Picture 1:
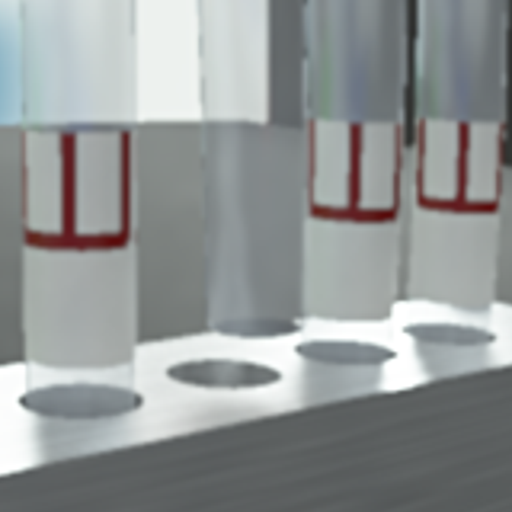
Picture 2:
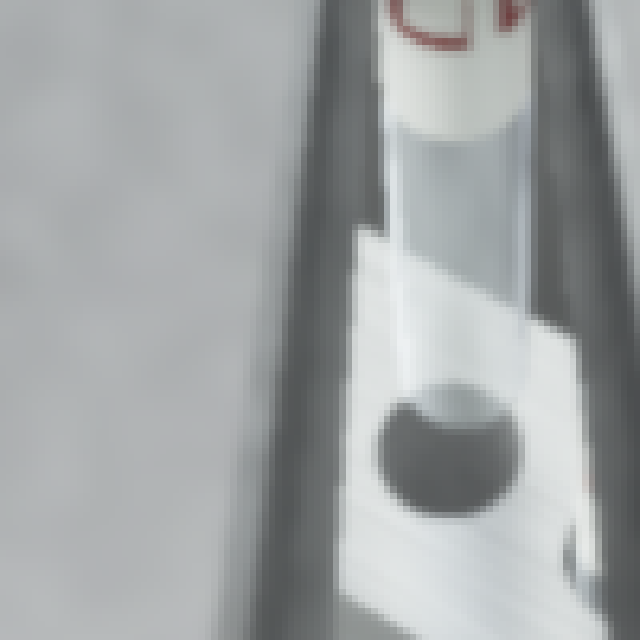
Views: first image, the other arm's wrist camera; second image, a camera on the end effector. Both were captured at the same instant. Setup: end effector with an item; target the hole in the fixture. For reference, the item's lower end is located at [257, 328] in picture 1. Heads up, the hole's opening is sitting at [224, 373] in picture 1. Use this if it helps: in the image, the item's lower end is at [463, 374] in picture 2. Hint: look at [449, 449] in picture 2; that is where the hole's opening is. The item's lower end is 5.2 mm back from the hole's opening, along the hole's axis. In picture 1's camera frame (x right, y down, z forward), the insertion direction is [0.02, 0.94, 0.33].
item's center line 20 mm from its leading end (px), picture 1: [254, 119]
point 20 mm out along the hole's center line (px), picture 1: [229, 171]
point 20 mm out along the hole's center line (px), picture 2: [440, 313]
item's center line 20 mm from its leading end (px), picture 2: [460, 239]
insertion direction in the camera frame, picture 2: [0.03, 0.70, 0.71]
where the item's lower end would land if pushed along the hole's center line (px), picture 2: [465, 408]
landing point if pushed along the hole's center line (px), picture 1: [255, 380]
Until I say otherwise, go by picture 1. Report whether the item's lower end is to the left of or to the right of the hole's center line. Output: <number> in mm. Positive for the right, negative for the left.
3.1
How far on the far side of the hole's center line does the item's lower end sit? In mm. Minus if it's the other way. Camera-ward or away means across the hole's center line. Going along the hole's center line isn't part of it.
-2.2
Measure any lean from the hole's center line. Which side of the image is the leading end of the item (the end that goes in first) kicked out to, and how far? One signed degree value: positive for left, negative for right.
-2°
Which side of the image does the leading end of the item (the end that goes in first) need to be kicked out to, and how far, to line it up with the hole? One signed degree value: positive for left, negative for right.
2°
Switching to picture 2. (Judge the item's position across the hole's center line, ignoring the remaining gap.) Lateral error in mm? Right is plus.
1.4 mm
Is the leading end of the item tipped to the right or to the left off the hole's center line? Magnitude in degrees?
left, 1°
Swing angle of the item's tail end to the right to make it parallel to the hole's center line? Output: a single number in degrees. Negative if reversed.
-1
